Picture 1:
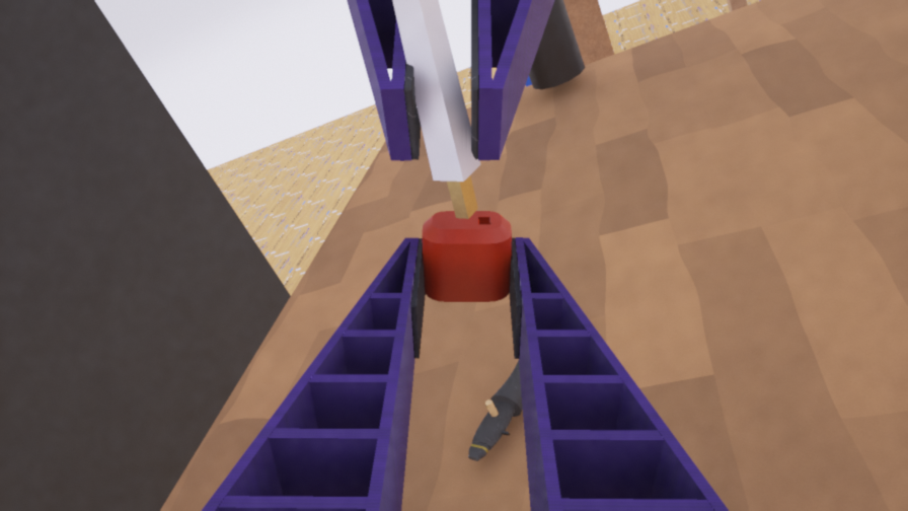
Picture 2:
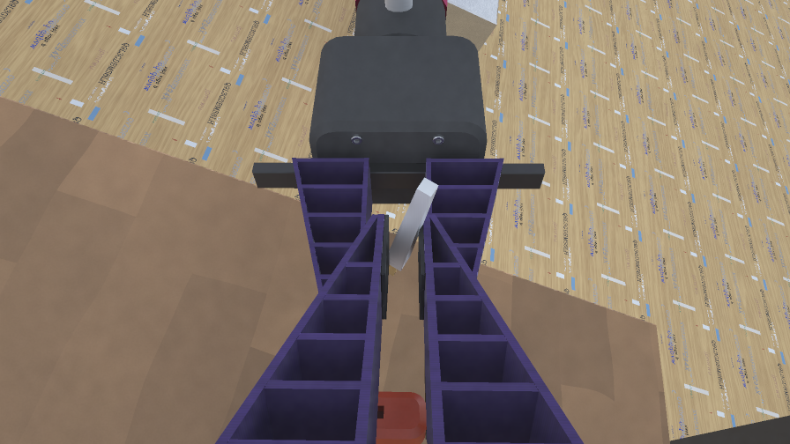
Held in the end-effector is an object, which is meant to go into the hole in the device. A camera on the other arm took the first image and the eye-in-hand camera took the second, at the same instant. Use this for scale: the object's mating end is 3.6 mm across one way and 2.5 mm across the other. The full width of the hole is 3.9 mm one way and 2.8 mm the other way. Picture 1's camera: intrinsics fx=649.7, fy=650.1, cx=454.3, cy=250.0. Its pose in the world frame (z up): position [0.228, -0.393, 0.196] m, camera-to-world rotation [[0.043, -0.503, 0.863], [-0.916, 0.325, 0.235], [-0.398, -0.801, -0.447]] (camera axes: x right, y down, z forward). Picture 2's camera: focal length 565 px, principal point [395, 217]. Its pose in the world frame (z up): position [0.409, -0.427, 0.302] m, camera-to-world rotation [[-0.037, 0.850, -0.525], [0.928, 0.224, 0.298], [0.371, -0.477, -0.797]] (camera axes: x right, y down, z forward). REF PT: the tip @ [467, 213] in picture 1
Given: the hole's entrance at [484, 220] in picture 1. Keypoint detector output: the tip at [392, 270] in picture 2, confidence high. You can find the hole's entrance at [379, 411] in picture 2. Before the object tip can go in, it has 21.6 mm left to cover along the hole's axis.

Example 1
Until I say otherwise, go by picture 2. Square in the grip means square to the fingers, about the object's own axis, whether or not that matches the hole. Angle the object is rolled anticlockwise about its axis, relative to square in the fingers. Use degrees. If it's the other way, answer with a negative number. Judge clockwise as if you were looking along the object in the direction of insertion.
-28
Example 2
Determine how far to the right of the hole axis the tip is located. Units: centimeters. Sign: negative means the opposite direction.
0.80
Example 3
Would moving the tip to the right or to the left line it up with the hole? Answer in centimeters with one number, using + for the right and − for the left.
-0.80
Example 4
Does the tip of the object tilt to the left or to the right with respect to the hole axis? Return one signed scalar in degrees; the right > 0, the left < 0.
-12
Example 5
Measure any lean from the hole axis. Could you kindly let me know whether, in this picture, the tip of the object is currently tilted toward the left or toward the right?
The tip is tilted toward the left.
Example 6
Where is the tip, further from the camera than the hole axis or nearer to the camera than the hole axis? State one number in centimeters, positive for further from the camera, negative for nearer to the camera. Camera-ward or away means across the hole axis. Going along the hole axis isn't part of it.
3.82
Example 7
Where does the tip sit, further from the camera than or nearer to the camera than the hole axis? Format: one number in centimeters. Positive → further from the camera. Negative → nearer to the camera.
3.82
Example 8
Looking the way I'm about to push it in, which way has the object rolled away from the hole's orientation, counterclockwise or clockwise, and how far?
Clockwise, 28°.
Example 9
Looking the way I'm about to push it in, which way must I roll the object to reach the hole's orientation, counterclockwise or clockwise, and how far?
Counterclockwise, 28°.
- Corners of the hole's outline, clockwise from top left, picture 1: [478, 216], [489, 216], [490, 224], [478, 224]
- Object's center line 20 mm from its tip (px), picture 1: [440, 102]
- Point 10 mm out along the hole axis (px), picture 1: [484, 182]
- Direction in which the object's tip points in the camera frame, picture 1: [0.22, 0.84, 0.49]
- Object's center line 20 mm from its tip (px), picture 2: [405, 239]
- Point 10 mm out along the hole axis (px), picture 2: [378, 404]
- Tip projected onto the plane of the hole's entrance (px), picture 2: [393, 297]
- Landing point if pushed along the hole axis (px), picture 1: [467, 315]
